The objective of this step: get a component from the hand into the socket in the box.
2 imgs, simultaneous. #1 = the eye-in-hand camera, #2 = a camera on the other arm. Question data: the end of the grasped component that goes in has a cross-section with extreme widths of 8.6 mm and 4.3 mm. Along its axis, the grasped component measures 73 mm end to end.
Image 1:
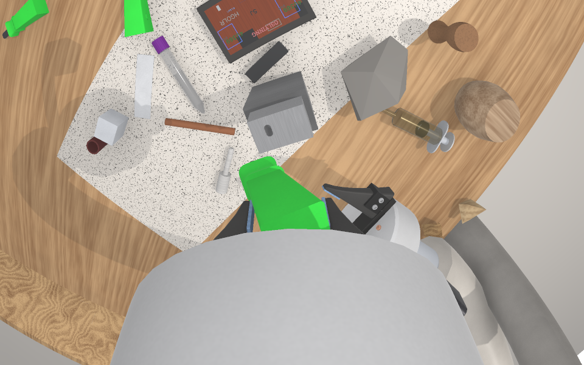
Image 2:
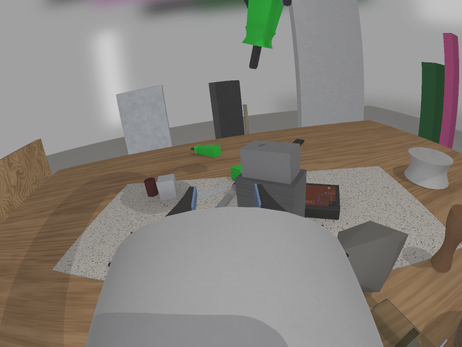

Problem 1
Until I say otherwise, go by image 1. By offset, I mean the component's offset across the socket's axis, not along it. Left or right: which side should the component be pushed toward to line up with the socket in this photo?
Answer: right

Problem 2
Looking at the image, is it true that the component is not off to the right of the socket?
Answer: Yes

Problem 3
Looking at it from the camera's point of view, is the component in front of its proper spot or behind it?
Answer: front

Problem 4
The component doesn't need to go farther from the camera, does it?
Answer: Yes, it does.

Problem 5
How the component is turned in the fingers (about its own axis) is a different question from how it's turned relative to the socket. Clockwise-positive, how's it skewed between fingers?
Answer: -12°

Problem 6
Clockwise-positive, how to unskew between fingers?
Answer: +12°

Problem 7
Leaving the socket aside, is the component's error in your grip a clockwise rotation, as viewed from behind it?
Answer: No

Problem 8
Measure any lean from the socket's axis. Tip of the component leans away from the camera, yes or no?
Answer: Yes

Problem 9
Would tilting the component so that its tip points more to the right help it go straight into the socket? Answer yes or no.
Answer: yes
